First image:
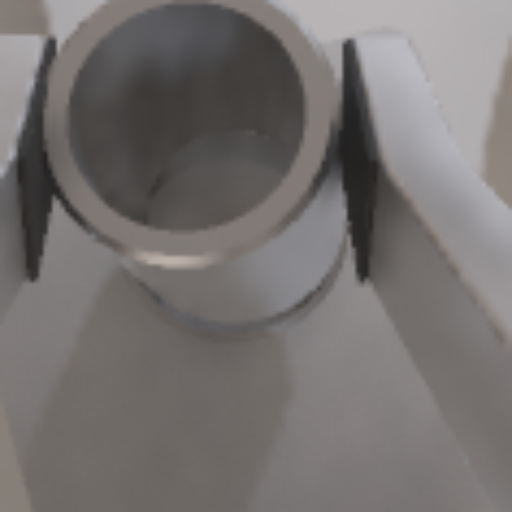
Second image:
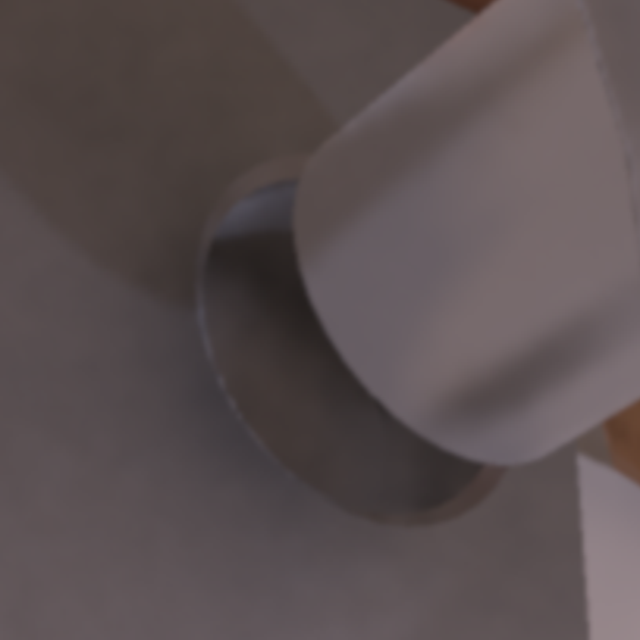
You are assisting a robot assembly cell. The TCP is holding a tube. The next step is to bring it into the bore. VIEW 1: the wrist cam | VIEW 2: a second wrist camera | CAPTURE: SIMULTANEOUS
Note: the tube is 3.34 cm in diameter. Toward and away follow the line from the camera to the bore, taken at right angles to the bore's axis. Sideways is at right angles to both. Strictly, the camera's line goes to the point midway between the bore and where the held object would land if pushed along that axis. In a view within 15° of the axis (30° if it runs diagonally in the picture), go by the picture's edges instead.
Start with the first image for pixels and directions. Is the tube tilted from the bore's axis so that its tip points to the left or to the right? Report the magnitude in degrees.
right, 7 deg

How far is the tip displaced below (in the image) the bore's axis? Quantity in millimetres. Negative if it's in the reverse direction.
0.0

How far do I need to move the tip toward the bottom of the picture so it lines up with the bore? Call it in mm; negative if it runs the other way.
0.0
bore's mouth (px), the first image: (231, 228)
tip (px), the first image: (233, 212)
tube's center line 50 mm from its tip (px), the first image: (187, 118)
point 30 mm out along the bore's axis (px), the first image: (235, 185)
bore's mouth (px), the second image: (371, 340)
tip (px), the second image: (449, 296)
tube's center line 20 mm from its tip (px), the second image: (601, 189)
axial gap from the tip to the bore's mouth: 11.9 mm
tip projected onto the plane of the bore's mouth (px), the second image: (371, 341)
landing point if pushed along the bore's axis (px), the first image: (232, 228)
